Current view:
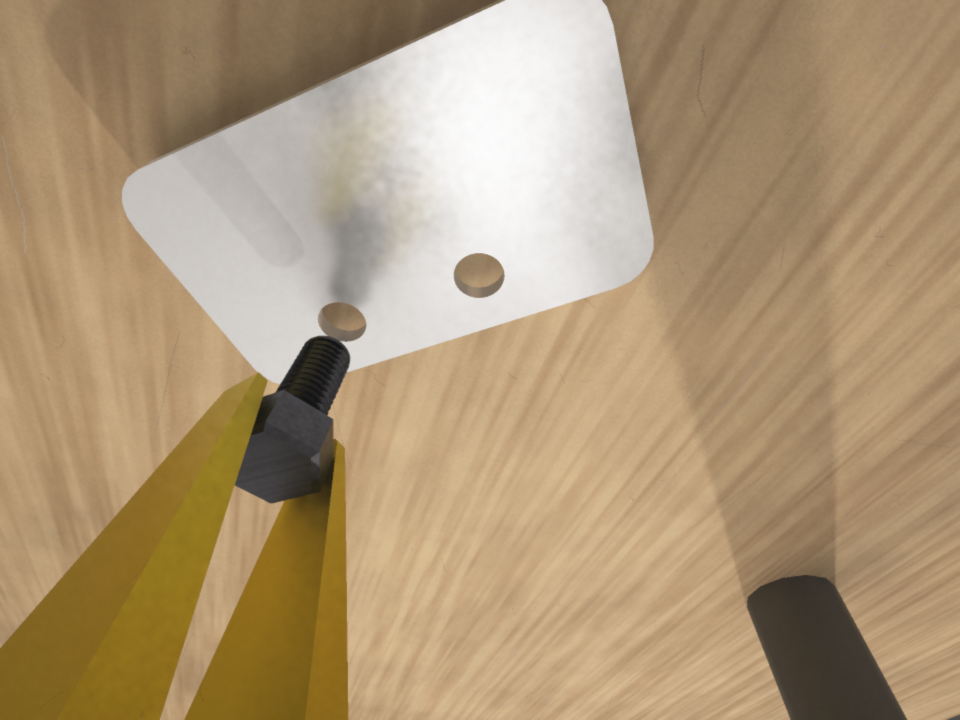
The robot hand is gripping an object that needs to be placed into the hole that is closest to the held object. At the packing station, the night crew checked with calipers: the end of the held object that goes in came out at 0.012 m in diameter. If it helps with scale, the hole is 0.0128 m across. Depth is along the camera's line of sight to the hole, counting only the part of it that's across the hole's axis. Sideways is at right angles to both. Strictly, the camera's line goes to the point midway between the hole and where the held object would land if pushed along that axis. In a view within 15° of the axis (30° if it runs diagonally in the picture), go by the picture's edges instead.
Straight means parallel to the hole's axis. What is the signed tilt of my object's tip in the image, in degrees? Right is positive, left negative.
5°
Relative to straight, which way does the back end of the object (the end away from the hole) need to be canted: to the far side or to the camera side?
Far side
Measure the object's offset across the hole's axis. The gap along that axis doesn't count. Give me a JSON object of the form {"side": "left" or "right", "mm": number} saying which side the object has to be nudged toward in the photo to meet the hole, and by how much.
{"side": "right", "mm": 1}
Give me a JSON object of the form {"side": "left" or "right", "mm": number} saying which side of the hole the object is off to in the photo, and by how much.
{"side": "left", "mm": 1}
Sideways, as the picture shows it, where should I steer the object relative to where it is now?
Further right
